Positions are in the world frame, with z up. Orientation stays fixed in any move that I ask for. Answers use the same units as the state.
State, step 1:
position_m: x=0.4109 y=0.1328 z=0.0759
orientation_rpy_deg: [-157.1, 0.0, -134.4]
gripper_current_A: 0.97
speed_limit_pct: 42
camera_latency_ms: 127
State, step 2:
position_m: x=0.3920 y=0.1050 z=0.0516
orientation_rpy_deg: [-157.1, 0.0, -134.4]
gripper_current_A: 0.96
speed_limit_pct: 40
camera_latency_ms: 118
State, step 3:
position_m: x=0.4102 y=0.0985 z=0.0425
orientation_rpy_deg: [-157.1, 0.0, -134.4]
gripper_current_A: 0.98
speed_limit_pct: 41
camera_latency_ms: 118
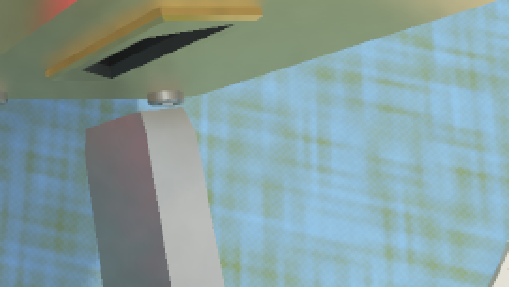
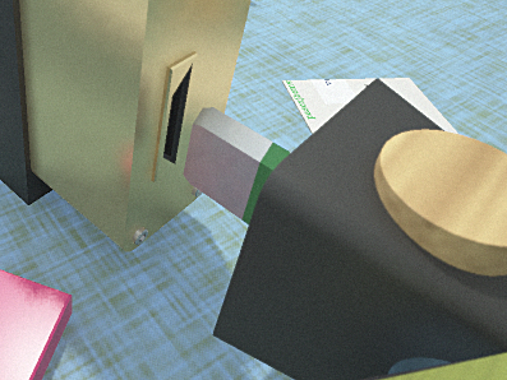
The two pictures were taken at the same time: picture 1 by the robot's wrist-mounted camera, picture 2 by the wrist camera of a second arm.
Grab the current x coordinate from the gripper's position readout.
0.4102 m

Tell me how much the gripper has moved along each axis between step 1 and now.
x=-0.0007 y=-0.0343 z=-0.0334
